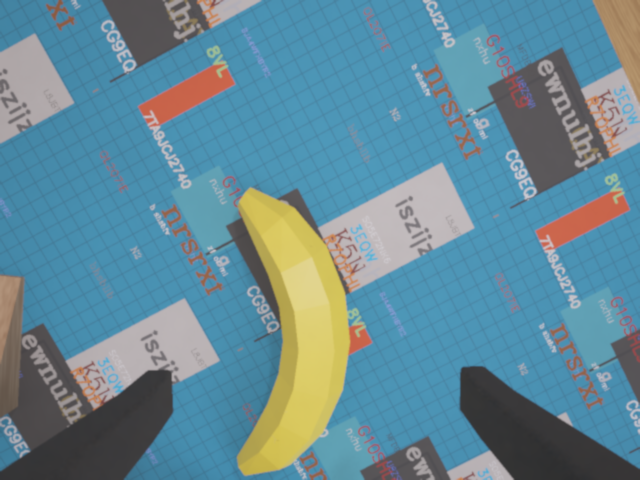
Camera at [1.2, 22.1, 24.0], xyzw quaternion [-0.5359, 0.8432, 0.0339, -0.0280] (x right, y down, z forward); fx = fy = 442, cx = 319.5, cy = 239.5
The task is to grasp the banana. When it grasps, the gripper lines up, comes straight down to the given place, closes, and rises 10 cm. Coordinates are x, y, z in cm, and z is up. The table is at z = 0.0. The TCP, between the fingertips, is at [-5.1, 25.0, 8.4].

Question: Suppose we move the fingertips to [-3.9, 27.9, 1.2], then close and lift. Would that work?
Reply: Yes.
